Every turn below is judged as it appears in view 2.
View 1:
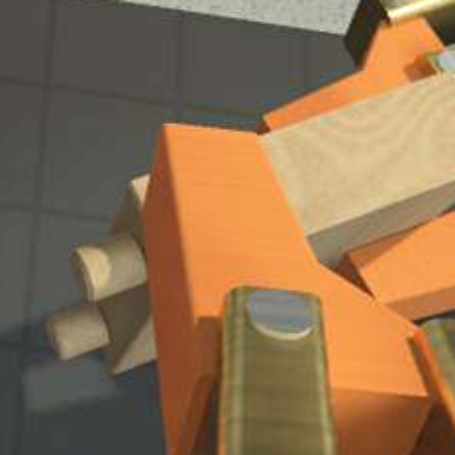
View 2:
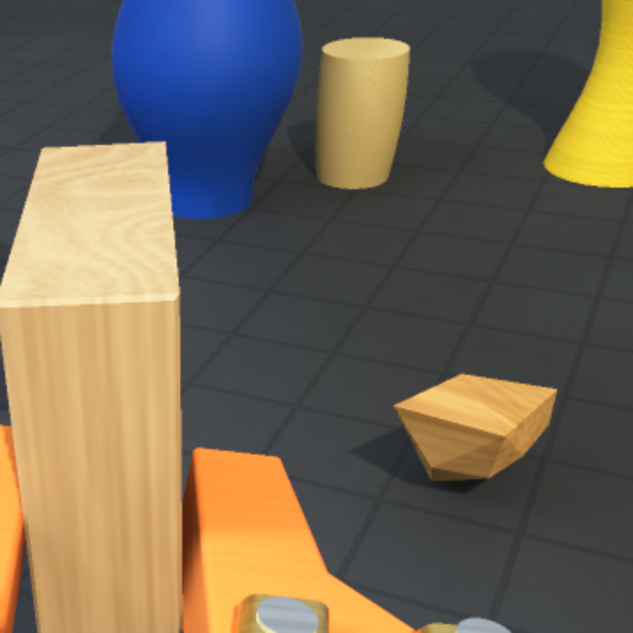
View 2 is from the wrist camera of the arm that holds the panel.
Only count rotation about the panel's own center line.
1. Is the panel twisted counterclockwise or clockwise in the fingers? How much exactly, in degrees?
counterclockwise, 10°

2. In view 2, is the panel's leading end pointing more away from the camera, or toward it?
away

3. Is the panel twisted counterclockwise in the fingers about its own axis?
yes
